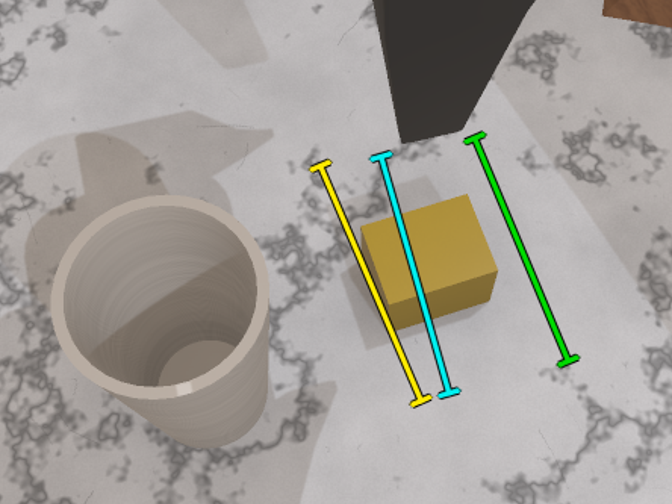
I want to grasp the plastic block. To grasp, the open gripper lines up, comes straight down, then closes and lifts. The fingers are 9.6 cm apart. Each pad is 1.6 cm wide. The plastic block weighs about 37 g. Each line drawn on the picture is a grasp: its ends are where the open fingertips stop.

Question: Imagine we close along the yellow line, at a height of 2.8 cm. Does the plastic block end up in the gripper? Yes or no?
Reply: Yes
